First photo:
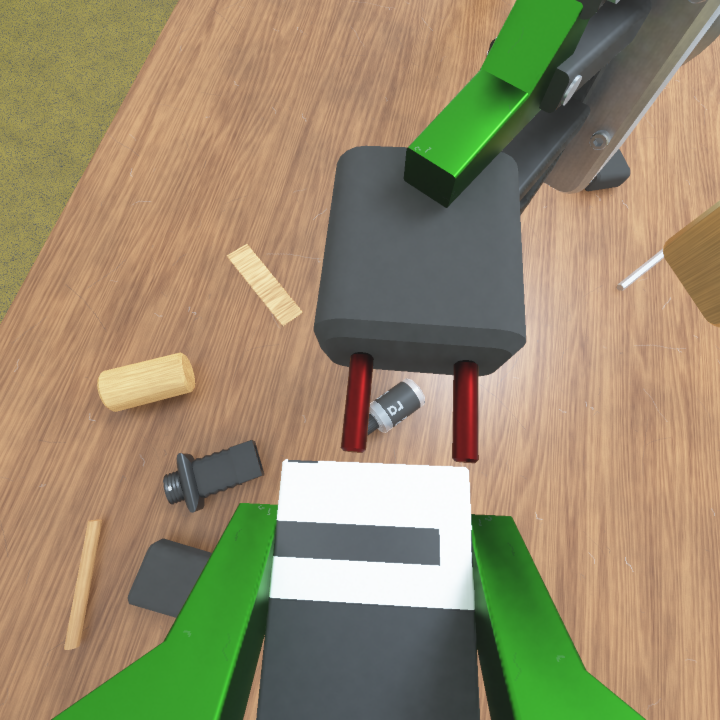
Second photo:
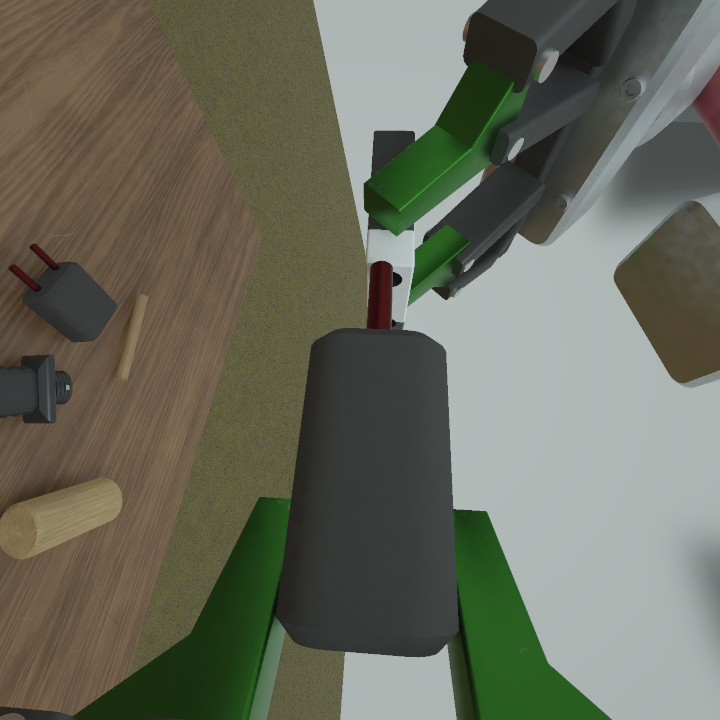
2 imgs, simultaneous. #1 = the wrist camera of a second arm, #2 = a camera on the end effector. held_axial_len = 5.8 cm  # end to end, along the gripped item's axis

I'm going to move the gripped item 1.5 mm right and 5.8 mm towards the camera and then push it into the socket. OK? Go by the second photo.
Not yet. That move goes the wrong way. Swing the gripped item's back end 2.9 degrees away from the camera, pivoting on its tip. Shift the gripped item 1.5 mm right and 5.8 mm away from the camera. Then guide it straight in.
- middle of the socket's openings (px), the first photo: (374, 464)
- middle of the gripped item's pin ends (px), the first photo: (408, 457)
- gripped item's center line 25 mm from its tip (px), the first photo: (415, 322)
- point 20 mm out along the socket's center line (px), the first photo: (377, 350)
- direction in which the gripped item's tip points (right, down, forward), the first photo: [-0.09, 0.95, -0.30]
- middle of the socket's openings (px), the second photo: (386, 303)
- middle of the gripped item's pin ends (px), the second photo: (380, 295)
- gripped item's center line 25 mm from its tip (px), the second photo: (375, 406)
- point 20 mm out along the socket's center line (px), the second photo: (383, 386)
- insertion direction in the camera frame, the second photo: [0.06, -0.92, 0.38]
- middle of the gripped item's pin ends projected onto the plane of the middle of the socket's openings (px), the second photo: (380, 289)
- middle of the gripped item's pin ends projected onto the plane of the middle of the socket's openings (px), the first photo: (408, 466)

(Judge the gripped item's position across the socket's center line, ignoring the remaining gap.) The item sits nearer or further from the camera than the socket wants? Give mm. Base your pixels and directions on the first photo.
Further, 1.8 mm.

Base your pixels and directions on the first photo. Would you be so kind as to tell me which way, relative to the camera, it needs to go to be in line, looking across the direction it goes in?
Toward the camera
